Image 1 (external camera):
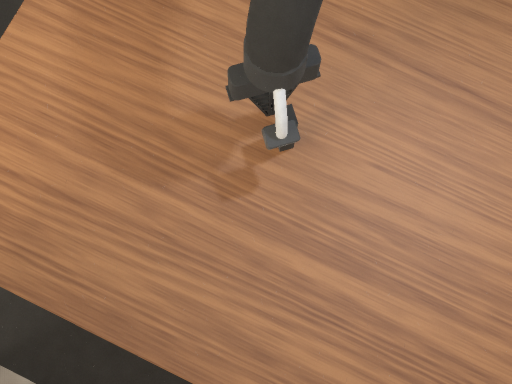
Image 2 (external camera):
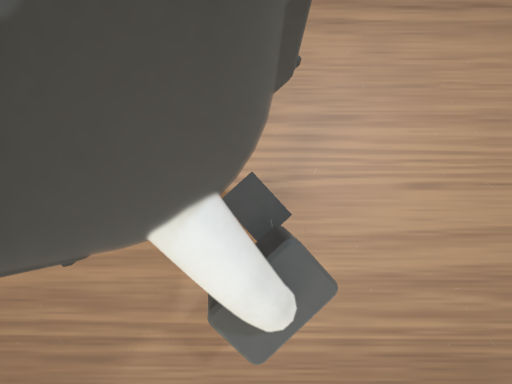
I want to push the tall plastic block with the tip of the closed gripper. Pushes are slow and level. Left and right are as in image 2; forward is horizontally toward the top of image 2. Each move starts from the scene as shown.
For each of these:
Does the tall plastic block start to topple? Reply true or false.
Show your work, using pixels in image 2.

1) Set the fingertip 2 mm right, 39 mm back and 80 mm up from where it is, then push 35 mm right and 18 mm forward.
Center of mass: [256, 211]
Path: [191, 241] to [265, 201]
The push is 95 mm up, and the edge of the base is 11 mm past the center of mass.
Tipping takes table friction over about 0.1, and most tables have more.
Answer: true

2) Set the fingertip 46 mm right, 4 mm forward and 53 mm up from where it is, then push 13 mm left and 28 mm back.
Center of mass: [256, 211]
Path: [281, 161] to [258, 210]
The push is 68 mm up, and the edge of the base is 11 mm past the center of mass.
Tipping takes table friction over about 0.2, and most tables have more.
Answer: true
